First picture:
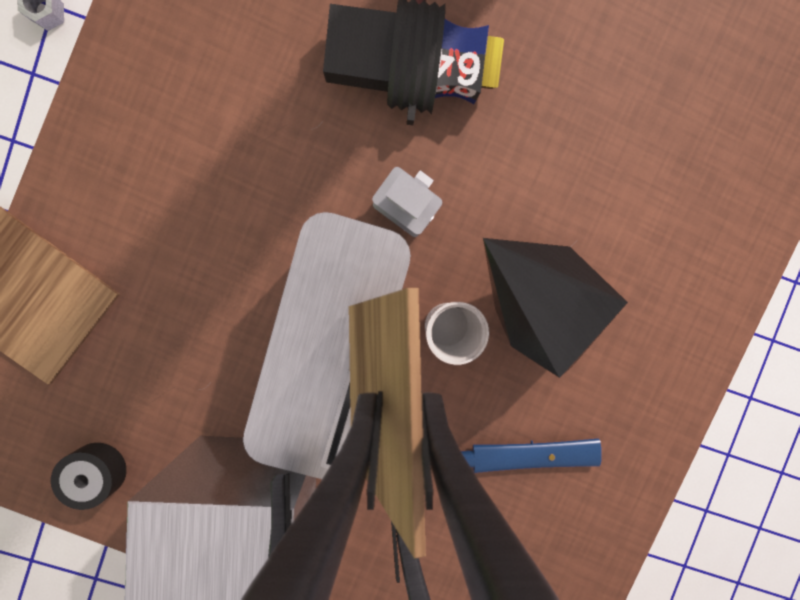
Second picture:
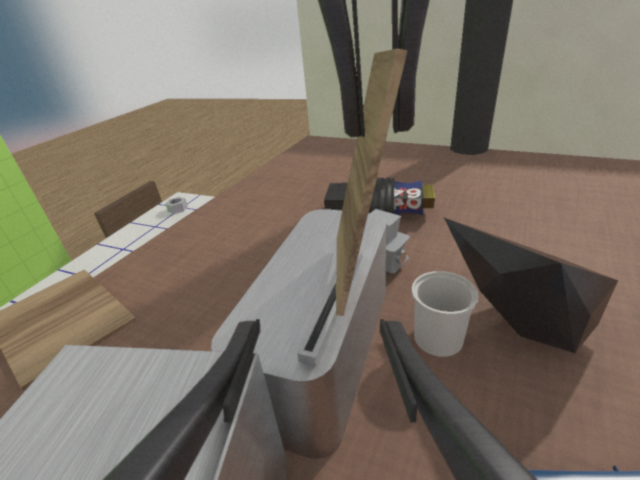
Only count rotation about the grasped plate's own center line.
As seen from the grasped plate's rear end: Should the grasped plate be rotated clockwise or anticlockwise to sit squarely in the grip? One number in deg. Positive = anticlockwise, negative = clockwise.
-2
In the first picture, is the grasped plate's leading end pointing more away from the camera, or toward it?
Away
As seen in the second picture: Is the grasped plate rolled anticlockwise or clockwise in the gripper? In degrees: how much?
Anticlockwise, 2°
